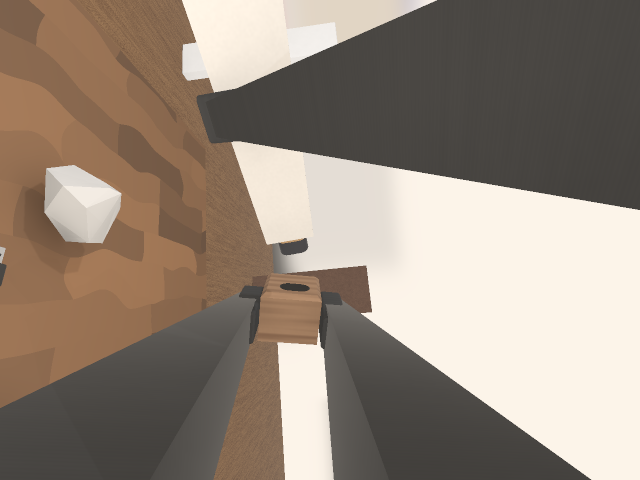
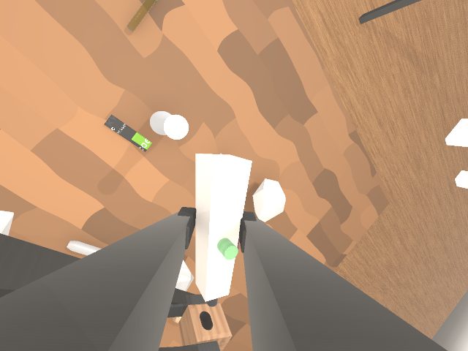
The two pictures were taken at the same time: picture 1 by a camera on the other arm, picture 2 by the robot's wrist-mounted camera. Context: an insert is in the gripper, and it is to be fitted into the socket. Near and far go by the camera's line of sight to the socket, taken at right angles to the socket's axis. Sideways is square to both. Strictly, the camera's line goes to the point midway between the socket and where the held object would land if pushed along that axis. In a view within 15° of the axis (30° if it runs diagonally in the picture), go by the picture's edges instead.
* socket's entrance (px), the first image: [294, 287]
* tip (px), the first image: [294, 250]
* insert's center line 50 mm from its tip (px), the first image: [252, 62]
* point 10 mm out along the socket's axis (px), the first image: [297, 257]
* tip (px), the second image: [210, 300]
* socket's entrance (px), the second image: [206, 320]
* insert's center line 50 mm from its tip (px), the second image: [218, 202]
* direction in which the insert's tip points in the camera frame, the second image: [-0.09, 0.98, 0.19]
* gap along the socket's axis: 13.3 mm
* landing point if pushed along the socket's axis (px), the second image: [199, 318]
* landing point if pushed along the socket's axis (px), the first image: [291, 290]
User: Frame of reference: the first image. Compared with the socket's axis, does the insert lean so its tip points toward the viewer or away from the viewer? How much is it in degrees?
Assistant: away, 16°
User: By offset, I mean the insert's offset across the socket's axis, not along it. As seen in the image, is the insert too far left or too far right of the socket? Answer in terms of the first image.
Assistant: Too far left
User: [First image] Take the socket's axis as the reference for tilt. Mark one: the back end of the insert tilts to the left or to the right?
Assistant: left
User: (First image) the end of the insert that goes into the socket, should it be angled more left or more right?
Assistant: left
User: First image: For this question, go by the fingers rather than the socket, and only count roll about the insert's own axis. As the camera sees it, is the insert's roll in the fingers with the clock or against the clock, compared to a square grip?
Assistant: against the clock
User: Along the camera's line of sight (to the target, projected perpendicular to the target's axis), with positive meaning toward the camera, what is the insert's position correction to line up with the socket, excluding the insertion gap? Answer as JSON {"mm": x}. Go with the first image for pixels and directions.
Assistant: {"mm": -3.2}
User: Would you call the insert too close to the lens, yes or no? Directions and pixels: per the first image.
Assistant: Yes
